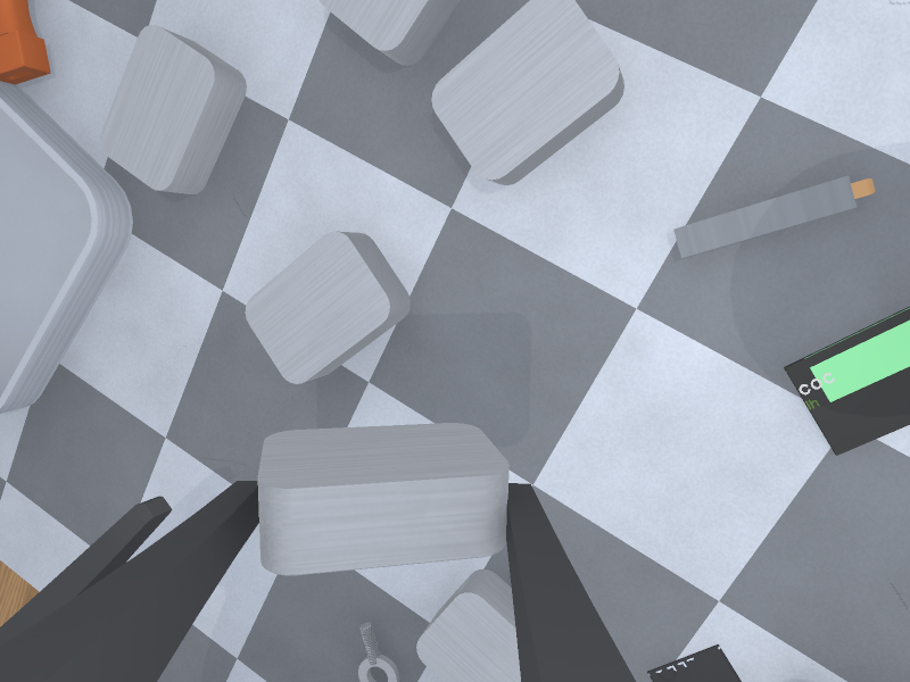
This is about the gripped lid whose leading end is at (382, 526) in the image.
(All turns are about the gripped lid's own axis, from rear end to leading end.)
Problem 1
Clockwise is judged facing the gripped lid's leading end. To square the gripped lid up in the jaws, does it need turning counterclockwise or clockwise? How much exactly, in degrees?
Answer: counterclockwise, 14 degrees
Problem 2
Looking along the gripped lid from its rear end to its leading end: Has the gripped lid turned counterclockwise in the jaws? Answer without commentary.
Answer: yes
